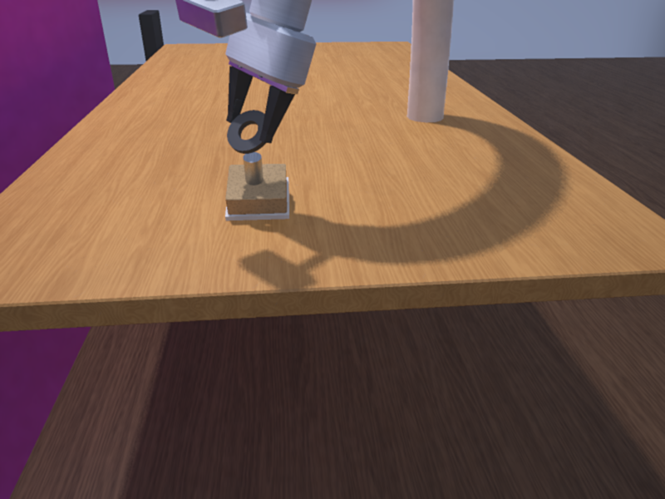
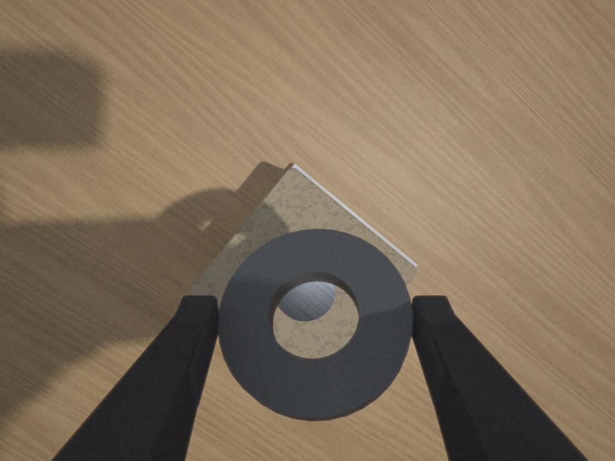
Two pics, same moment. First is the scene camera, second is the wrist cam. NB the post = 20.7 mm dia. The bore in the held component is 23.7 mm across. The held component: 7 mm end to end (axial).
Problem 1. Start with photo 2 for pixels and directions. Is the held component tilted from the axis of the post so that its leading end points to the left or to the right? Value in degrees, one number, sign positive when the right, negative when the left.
3
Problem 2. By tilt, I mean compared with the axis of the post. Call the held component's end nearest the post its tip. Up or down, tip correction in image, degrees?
Up 31°
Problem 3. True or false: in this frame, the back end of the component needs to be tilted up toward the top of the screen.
False
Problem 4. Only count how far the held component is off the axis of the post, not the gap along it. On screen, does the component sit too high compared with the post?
No
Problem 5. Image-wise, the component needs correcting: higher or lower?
Higher
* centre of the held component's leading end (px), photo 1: [250, 133]
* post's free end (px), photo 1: [252, 157]
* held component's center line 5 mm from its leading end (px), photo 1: [248, 131]
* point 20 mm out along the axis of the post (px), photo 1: [250, 141]
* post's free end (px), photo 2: [304, 290]
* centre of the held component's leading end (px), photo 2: [315, 321]
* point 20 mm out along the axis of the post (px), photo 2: [300, 301]
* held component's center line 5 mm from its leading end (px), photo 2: [313, 315]
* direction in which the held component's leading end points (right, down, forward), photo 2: [0.11, 0.51, 0.86]
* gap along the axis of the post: 26.3 mm
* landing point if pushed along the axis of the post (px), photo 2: [318, 304]
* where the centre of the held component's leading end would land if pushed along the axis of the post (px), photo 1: [252, 153]
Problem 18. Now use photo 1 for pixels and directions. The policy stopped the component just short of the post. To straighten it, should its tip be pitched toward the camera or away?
Its tip should be pitched toward the camera.
